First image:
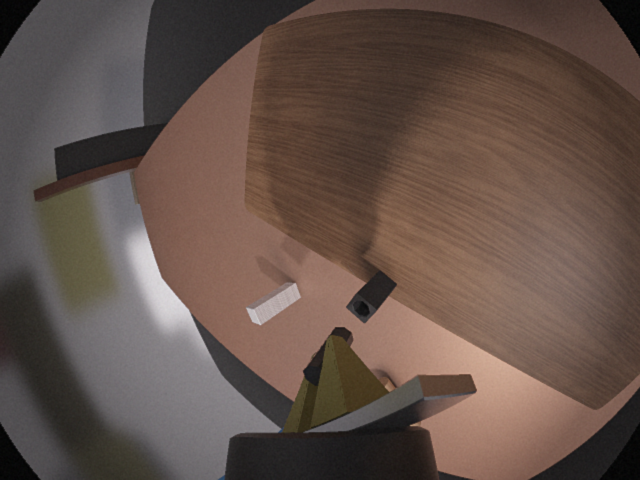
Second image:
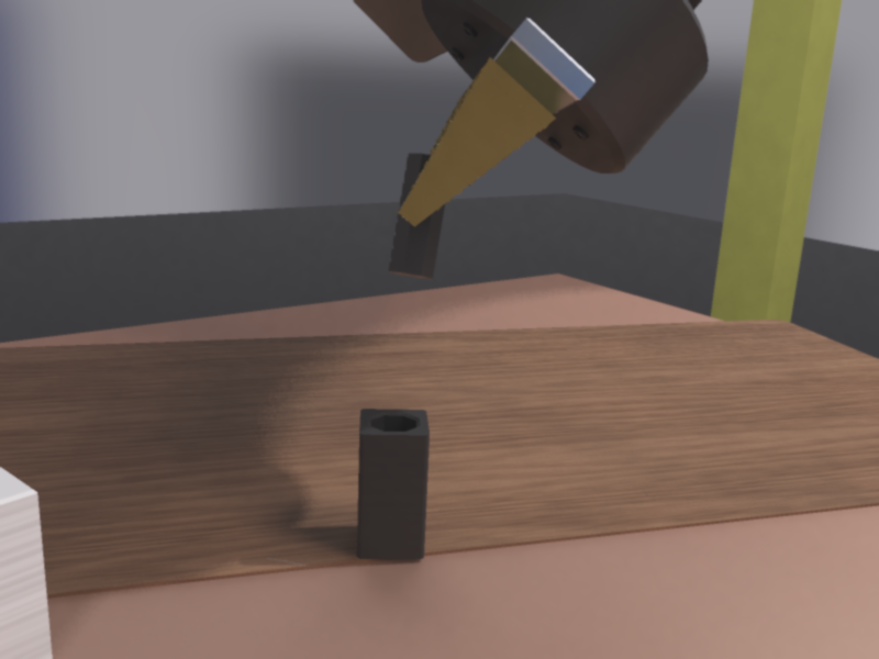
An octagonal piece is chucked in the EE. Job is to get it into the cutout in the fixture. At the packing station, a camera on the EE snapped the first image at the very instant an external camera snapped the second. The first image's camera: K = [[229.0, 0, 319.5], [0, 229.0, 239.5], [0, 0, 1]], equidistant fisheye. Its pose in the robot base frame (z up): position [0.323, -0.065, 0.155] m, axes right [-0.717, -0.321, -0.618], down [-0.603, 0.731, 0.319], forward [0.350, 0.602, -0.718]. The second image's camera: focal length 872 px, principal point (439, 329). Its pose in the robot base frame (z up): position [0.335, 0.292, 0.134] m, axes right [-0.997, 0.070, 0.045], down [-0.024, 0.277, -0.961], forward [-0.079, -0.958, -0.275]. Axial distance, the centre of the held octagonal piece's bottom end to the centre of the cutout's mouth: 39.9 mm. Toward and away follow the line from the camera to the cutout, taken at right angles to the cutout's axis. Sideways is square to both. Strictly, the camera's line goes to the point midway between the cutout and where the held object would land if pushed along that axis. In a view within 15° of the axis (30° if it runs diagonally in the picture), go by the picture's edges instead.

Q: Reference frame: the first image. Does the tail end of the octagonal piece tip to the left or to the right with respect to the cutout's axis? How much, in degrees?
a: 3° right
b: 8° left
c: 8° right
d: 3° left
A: c
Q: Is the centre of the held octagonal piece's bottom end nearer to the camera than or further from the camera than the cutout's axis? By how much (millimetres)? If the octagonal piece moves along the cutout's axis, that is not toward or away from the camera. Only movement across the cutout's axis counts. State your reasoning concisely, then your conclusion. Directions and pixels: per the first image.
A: The first image: leading end at (342, 336), cutout at (360, 308)
The second image: leading end at (410, 275), cutout at (394, 421)
Let g be the gap along the axis, d the offset away from the first image's camera, and s the offset to the right in the first image
s ≈ 3.4 mm
In the first image it looks 18.6 mm out along the axis: 0.73 g + 0.69 d - 0.01 s = 18.6
In the second image it looks 42.7 mm out along the axis: 0.93 g - 0.38 d = 42.7
Solving: g = 39.8 mm, d = -15.1 mm
=> 15.1 mm nearer
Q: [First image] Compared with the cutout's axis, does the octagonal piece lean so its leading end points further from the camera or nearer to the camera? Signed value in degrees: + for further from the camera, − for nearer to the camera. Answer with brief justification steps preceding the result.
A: If it were straight, the octagonal piece would be seen about 55° from end-on
It's seen about 40° from end-on
Its tail end leans 55 - 40 = 15° nearer to the camera, so its leading end points further from the camera
=> 15
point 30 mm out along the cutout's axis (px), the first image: (337, 333)
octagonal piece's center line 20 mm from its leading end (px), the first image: (328, 357)
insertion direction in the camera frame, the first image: [0.62, -0.32, 0.72]
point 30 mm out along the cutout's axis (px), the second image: (397, 321)
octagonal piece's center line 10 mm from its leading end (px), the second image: (415, 241)
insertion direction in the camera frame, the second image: [-0.04, 0.96, 0.27]
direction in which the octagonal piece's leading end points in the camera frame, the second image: [-0.17, 0.99, 0.00]
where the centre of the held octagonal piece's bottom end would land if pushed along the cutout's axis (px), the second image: (405, 403)
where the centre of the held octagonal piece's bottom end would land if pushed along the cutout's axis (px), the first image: (374, 300)
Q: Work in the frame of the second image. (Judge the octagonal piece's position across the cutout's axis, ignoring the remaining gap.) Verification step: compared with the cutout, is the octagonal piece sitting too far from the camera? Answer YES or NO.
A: YES
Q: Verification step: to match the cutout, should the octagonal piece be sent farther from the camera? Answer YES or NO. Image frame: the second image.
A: NO
